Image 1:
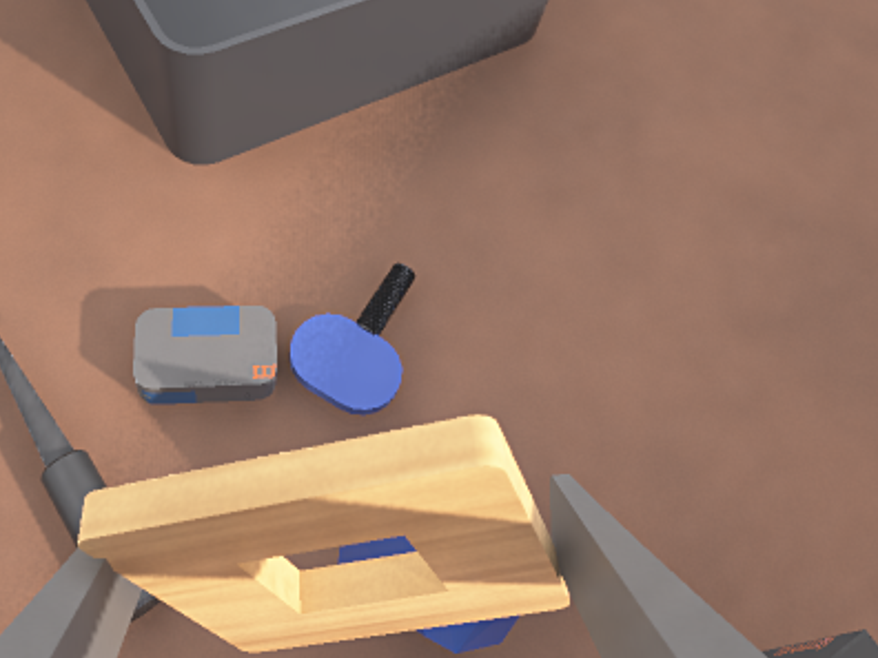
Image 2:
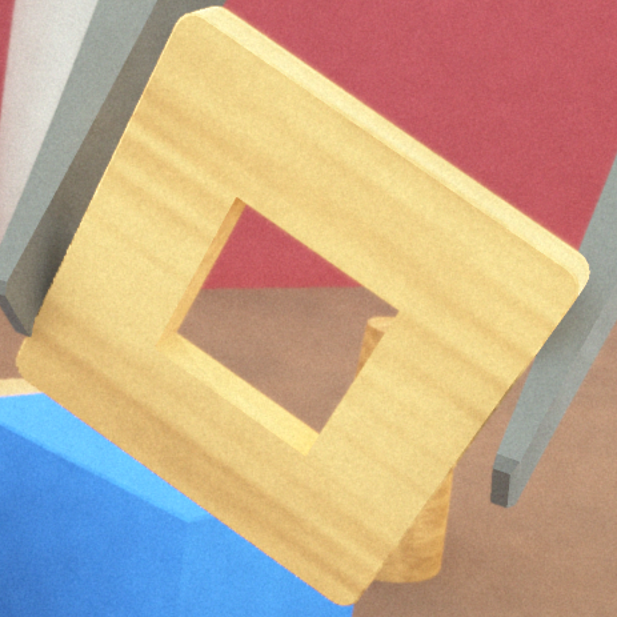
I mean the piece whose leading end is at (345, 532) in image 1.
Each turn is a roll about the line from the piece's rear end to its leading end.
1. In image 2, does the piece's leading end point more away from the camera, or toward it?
toward
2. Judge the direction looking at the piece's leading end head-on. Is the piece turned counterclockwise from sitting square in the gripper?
no
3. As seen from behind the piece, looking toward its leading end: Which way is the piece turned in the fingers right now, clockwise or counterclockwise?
counterclockwise
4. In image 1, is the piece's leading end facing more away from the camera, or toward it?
away
